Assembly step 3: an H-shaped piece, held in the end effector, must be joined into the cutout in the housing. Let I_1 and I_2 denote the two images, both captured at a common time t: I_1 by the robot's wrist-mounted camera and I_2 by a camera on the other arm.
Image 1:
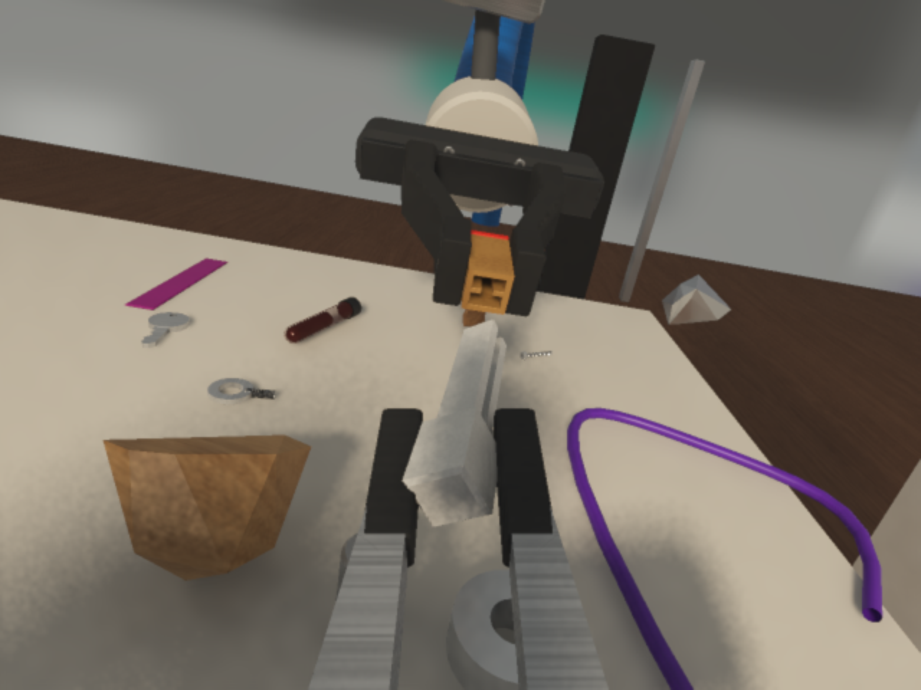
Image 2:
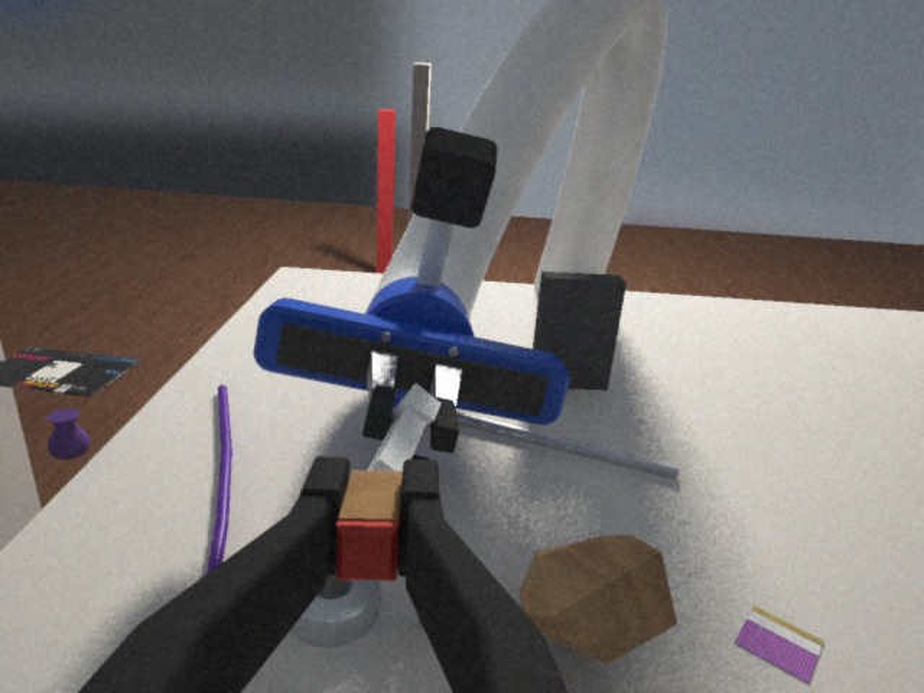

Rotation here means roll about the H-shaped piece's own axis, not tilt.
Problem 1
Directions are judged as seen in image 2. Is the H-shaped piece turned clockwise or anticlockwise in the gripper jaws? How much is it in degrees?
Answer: clockwise, 26°

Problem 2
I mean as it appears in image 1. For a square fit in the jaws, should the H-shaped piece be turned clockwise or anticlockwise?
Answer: clockwise

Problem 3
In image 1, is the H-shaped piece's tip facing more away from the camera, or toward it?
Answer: away
